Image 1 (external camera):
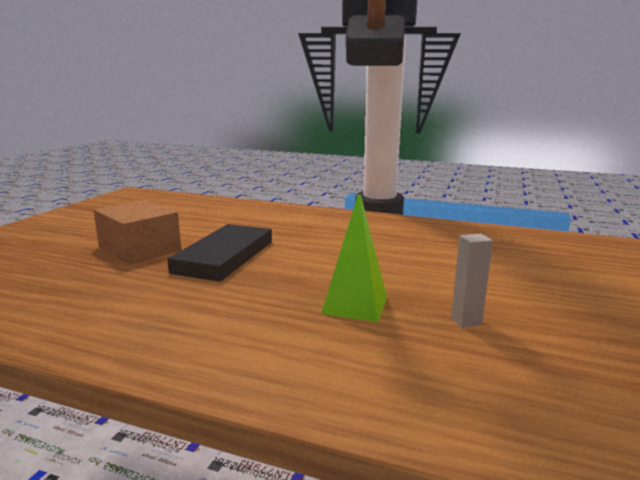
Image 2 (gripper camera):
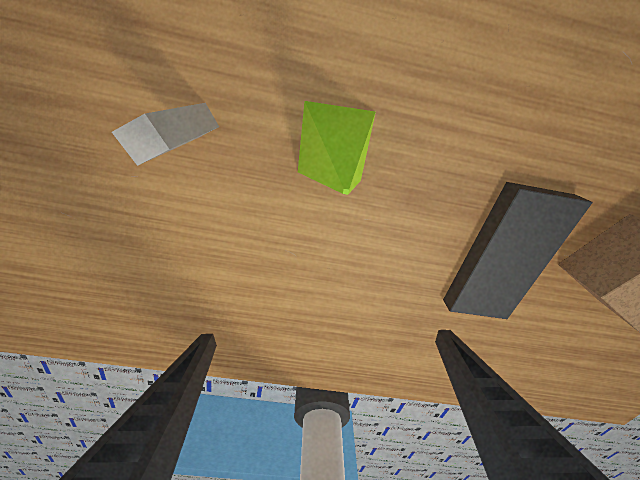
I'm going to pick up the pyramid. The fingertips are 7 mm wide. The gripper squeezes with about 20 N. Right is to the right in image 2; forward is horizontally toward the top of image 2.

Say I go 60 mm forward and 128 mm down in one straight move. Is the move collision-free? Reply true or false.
true
